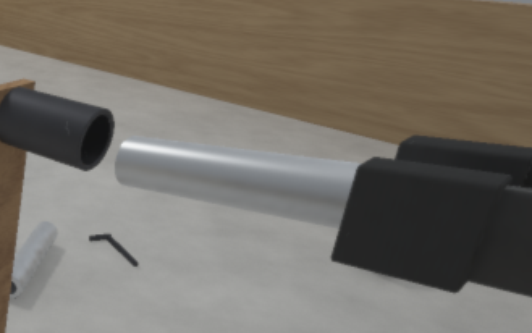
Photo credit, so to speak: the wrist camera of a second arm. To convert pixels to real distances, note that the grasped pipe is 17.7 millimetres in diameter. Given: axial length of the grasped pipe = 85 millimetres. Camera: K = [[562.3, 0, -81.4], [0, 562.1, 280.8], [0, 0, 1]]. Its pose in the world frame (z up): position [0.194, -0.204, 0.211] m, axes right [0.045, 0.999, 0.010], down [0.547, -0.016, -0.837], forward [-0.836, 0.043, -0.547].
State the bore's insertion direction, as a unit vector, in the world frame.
[-0.77, -0.63, 0.00]
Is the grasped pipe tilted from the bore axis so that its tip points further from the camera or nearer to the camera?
further
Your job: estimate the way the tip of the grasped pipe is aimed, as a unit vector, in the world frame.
[-0.83, -0.54, -0.17]
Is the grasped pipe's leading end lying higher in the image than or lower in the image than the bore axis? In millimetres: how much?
lower, 3.4 mm
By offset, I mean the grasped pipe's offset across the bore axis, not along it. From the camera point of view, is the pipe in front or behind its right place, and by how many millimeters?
In front, 7.9 mm
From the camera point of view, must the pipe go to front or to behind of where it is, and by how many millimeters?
To behind, 7.9 mm
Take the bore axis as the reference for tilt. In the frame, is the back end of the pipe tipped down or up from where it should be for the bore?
up
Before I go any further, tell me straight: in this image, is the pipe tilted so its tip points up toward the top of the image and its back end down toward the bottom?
No
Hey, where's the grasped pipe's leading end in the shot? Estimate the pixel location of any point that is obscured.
(130, 161)
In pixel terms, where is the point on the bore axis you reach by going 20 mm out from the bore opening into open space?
(143, 154)
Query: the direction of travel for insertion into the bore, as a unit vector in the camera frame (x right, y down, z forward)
[-0.67, -0.41, 0.62]
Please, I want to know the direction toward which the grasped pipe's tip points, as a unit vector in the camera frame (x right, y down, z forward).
[-0.57, -0.30, 0.76]
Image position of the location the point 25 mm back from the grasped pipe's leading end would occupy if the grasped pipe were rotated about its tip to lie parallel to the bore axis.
(197, 182)
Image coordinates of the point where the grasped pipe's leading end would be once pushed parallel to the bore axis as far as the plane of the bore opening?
(83, 146)
